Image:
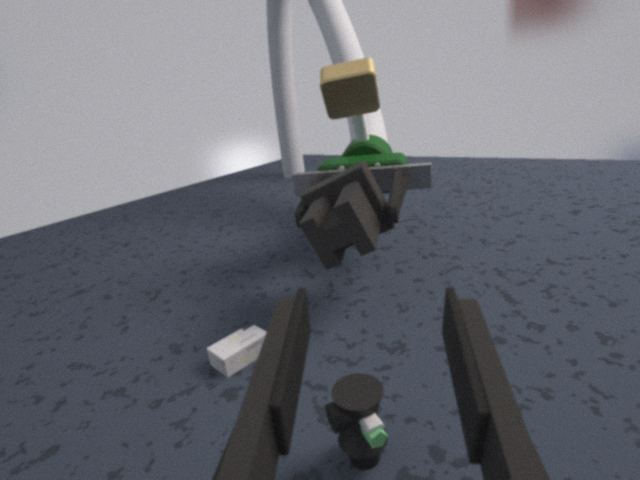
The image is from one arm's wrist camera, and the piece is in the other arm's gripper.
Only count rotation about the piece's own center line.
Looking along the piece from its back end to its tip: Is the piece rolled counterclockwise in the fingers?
No
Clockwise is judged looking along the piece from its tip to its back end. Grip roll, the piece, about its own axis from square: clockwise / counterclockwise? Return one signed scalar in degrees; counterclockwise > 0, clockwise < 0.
22
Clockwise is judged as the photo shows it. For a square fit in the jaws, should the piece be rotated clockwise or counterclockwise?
Clockwise
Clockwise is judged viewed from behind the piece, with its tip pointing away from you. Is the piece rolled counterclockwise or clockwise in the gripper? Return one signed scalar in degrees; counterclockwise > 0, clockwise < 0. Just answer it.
-22
